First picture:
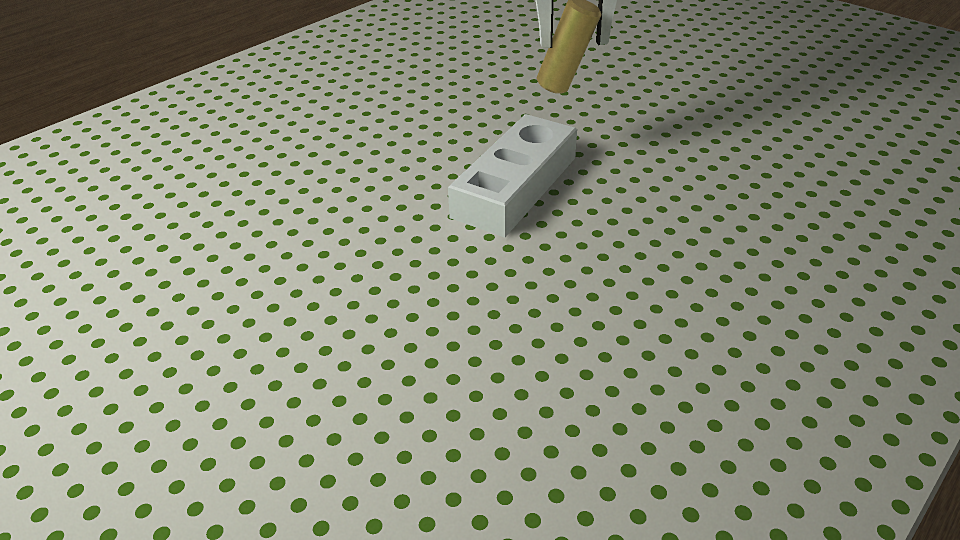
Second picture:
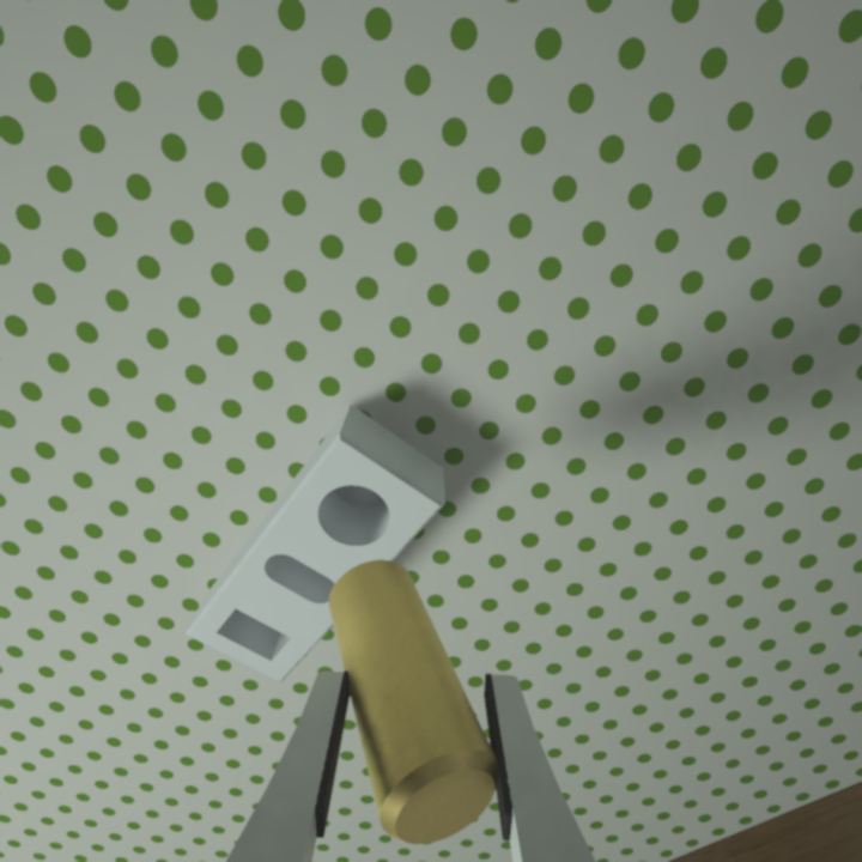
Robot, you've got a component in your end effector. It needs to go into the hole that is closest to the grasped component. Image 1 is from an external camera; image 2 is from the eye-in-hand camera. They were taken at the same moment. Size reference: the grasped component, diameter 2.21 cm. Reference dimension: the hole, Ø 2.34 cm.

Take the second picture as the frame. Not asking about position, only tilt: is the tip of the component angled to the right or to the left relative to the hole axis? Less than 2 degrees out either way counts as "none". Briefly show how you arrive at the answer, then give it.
Tip at [369, 590]
50 mm back along its center line: [435, 775]
If it were straight, that would be at [339, 789]
The difference has a component of 92.8 px to the right
At about 5.65 px/mm, that's 92.8 / 5.65 = 16.4 mm
Its tail end leans asin(16.4 / 50) = 19° that way, so its tip points to the left
Answer: left
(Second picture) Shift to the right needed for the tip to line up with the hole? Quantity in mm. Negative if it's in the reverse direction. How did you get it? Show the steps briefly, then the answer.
Tip at [369, 590], hole at [354, 516]
Gap along the axis ≈ 34.8 mm
Pushed straight in, it lands at [381, 516]
Its miss has a component of 26.7 px to the right
Scale that way ≈ 3.1 px/mm
Offset = 26.7 / 3.1 = 8.6 mm
Answer: -8.6
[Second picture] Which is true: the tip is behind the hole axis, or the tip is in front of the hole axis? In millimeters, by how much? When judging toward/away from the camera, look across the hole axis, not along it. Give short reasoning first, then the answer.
The second picture: tip at [369, 590], hole at [354, 516]
The first picture: tip at [551, 86], hole at [536, 133]
Let g be the gap along the axis, d the offset away from the second picture's camera, and s the offset to the right in the second picture
s ≈ 8.6 mm
In the second picture it looks 17.6 mm out along the axis: 0.56 g + 0.82 d - 0.04 s = 17.6
In the first picture it looks 30.7 mm out along the axis: 0.86 g - 0.52 d - 0.01 s = 30.7
Solving: g = 34.7 mm, d = -1.8 mm
Answer: in front, 1.8 mm
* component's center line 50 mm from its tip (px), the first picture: [582, 13]
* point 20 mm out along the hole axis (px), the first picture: [537, 107]
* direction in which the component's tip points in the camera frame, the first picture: [-0.31, 0.72, 0.61]
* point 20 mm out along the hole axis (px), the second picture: [344, 555]
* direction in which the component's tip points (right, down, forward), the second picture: [-0.33, -0.40, 0.85]
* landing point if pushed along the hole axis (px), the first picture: [549, 132]
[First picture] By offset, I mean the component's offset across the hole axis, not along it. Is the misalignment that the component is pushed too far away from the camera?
Yes
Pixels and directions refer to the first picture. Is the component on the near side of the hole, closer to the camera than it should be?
No
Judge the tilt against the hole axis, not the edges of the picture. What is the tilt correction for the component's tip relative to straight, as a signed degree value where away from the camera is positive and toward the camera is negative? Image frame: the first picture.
+3°
